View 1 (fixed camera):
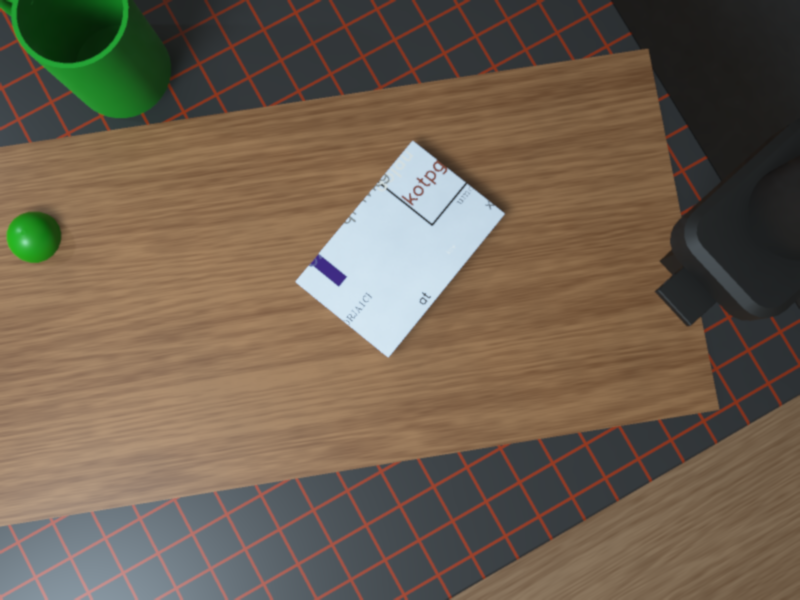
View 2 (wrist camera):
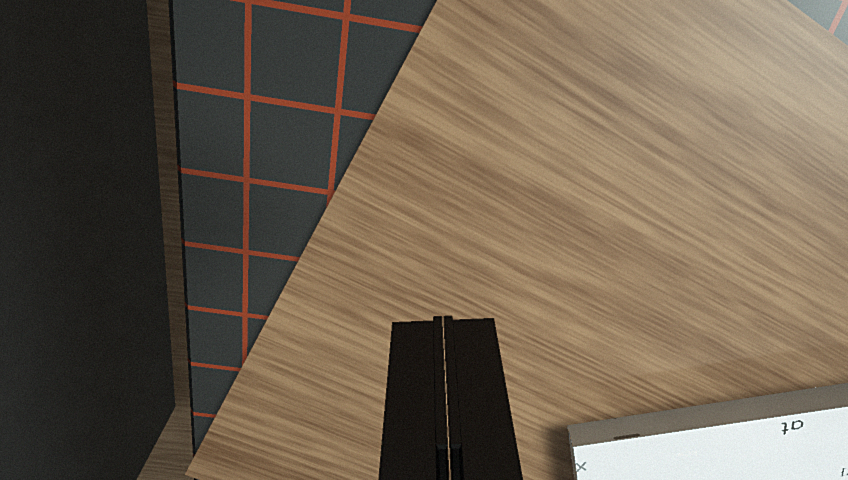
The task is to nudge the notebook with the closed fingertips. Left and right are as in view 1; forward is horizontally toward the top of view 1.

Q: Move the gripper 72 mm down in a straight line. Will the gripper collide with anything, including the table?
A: Yes.
